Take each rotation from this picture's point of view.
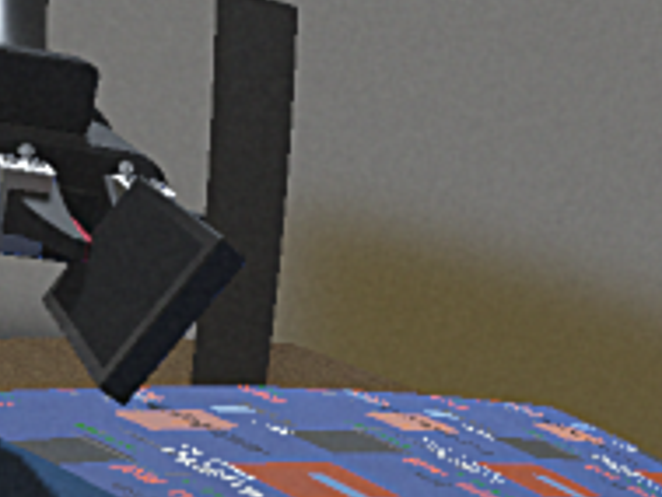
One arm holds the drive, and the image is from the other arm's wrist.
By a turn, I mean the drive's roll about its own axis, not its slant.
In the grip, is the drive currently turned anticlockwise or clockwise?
Clockwise

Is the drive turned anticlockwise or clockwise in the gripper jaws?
Clockwise
